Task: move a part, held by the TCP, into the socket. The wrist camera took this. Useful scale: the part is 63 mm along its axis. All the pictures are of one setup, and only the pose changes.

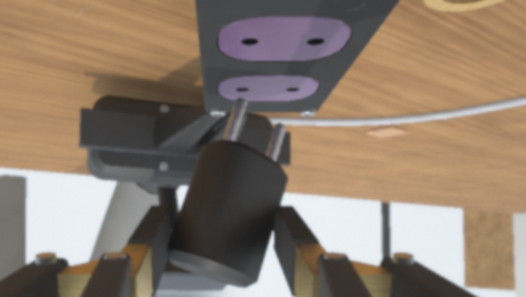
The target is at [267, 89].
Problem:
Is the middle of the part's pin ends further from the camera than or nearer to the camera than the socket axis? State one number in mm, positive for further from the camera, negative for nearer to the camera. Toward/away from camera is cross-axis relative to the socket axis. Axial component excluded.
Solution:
-5

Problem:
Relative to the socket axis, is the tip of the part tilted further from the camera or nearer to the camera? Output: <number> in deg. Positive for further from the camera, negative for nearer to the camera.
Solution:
12

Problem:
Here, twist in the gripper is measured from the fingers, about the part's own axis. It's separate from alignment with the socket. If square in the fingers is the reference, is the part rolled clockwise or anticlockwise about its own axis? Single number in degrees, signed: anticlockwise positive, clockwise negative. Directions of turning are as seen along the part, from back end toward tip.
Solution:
-33

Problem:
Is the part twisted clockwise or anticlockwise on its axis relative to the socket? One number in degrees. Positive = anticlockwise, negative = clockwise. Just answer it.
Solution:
-32

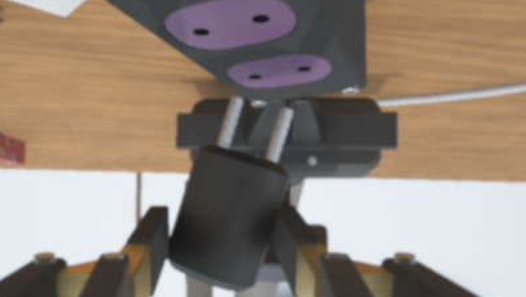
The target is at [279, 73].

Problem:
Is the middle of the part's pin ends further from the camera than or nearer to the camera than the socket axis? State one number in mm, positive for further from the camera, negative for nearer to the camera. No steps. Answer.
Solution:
-15

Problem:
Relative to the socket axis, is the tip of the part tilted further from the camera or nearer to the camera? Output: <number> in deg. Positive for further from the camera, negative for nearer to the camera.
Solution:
-7

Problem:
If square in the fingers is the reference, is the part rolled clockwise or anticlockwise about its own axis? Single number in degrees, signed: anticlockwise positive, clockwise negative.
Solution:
28

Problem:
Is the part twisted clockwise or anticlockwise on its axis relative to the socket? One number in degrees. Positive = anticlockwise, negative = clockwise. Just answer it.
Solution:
0
